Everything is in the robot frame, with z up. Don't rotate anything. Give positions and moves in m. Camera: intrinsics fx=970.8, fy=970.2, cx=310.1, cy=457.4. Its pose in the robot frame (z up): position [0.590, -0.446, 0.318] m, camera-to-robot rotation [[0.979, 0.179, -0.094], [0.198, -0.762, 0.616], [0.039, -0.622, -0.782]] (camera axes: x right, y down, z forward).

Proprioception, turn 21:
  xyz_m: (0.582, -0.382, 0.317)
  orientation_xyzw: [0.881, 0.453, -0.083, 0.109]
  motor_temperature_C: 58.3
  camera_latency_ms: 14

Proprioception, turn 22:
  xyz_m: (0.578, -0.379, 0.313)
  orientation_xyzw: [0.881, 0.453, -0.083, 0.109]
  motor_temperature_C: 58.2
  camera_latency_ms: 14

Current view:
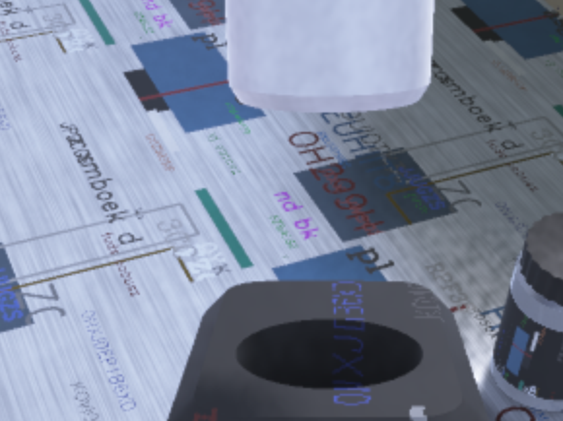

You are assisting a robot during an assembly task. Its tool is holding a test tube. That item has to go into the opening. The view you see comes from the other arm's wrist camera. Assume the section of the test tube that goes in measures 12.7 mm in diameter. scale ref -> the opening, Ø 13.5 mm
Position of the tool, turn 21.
(0.582, -0.382, 0.317)

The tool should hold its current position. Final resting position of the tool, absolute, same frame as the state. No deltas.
(0.578, -0.379, 0.313)

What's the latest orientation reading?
[0.881, 0.453, -0.083, 0.109]
